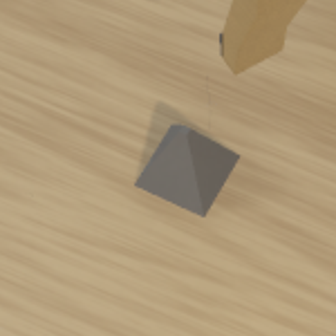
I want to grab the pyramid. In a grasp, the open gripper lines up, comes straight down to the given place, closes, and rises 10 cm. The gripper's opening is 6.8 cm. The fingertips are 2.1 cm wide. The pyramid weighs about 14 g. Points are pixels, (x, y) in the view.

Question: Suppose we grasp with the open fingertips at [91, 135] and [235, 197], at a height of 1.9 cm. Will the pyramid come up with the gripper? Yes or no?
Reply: Yes
